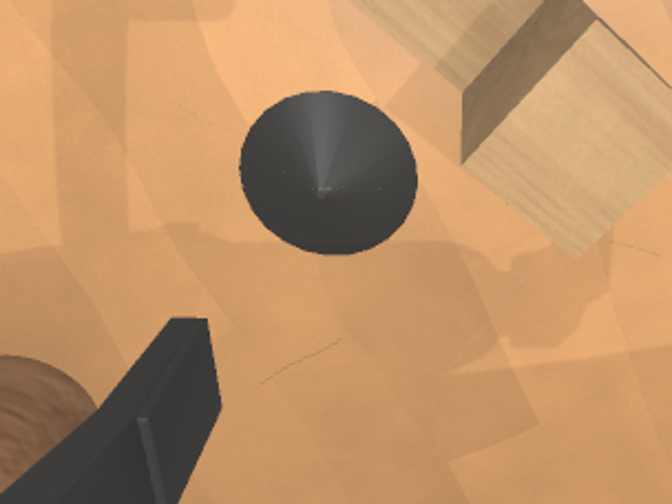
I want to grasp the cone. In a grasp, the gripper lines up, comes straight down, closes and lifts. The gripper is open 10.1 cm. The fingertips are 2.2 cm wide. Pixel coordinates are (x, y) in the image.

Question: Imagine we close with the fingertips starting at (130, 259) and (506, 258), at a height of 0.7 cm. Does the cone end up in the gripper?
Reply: No.
